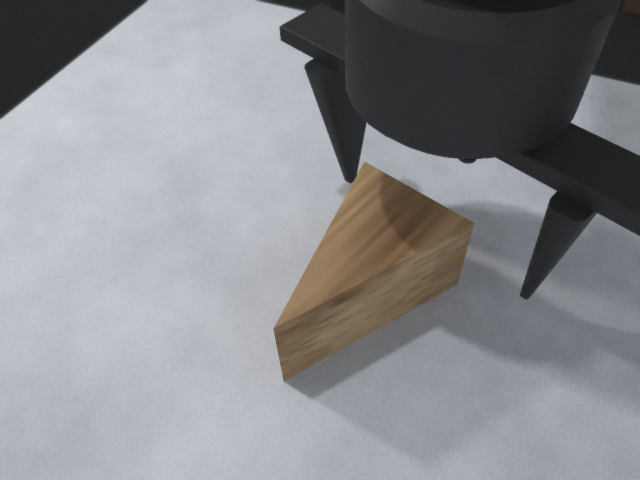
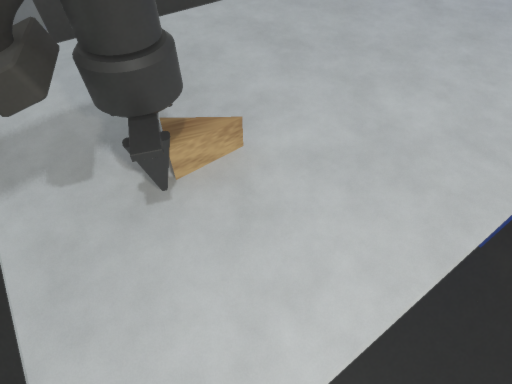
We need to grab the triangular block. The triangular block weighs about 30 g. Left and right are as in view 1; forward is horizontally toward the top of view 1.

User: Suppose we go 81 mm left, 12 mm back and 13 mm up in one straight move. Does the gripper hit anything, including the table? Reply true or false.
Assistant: true
